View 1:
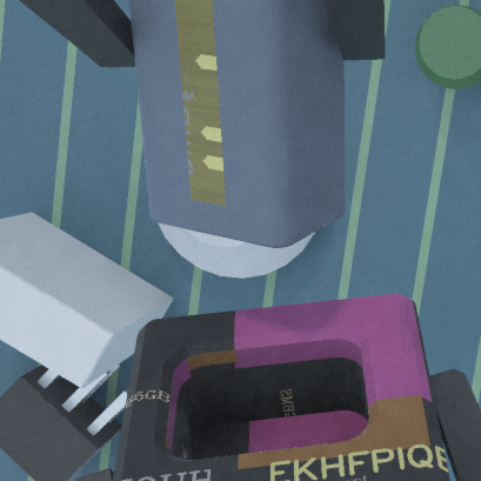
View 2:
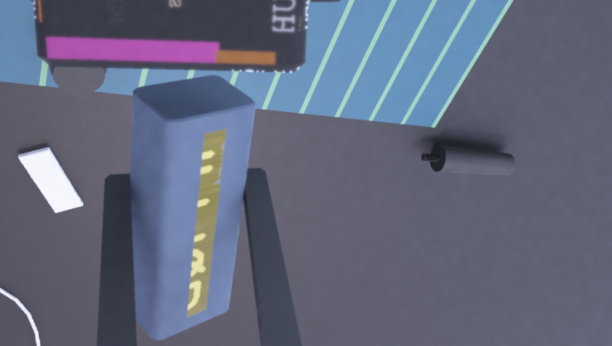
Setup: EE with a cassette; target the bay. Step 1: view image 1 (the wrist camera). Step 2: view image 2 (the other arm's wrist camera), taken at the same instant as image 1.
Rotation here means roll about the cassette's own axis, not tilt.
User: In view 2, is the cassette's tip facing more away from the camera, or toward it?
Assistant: toward
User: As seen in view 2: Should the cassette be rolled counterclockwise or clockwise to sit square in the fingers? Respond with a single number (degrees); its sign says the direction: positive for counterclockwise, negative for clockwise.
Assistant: -26
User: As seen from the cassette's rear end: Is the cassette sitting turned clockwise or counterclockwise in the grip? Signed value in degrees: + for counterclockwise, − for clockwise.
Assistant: -26
